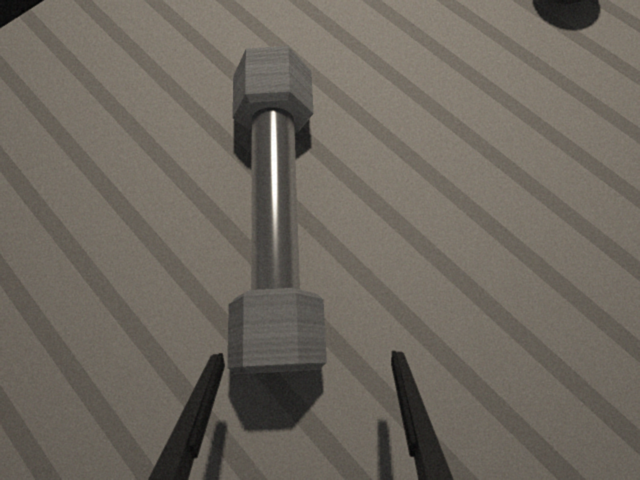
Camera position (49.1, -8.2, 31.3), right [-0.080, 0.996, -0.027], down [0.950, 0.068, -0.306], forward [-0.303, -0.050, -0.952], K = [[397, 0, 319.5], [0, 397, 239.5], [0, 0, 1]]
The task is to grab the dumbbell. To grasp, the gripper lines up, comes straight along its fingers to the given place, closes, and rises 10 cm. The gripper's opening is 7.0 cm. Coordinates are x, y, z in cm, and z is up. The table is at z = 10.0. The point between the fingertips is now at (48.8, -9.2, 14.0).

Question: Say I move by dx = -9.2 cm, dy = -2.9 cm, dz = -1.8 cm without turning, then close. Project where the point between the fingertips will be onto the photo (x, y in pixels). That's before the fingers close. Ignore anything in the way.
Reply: (270, 176)

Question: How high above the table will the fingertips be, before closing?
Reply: 2.2 cm

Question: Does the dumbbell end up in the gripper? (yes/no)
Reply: yes

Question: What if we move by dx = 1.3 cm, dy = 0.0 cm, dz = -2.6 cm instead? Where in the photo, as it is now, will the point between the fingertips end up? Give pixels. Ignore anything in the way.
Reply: (308, 387)

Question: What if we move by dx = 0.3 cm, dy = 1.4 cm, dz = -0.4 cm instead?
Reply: (340, 367)

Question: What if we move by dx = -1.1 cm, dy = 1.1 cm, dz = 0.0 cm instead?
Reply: (336, 333)

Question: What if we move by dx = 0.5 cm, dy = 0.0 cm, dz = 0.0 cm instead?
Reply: (306, 369)
